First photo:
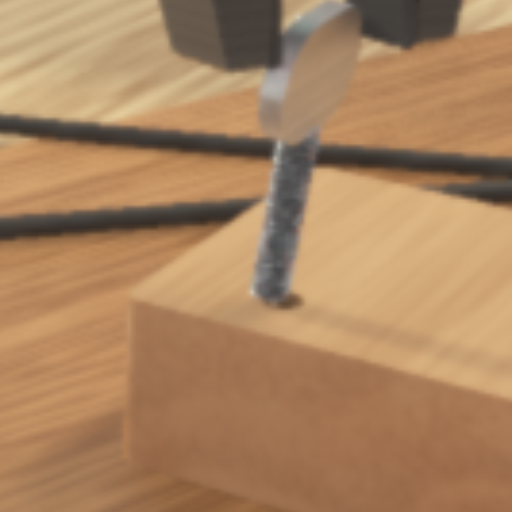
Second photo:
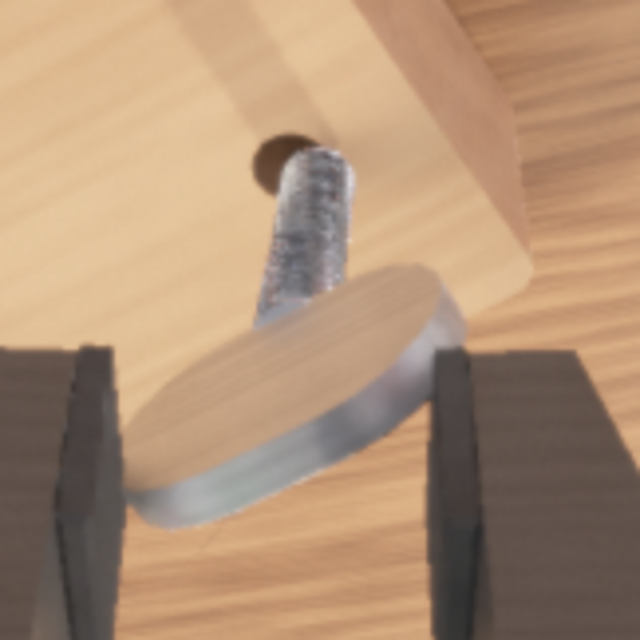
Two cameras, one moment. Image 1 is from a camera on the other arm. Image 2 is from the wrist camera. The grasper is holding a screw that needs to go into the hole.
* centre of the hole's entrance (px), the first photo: (283, 300)
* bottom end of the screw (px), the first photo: (269, 293)
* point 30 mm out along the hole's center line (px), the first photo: (297, 107)
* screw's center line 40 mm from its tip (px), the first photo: (316, 44)
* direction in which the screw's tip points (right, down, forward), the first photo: [-0.16, 0.83, 0.53]
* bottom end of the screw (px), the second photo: (319, 178)
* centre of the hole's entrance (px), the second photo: (290, 167)
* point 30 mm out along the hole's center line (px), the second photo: (273, 389)
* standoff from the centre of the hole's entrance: 1.3 mm
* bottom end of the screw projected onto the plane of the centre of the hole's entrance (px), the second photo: (319, 170)
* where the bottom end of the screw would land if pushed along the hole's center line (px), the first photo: (268, 301)

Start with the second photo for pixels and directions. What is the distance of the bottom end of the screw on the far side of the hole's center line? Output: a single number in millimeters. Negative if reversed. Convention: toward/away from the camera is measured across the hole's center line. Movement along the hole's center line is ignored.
0.1

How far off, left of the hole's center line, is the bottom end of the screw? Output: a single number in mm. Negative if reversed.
-2.4

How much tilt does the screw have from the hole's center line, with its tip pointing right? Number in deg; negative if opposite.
2

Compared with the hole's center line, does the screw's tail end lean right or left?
left

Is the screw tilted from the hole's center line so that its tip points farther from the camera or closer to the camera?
farther

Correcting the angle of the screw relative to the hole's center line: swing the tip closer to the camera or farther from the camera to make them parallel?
closer
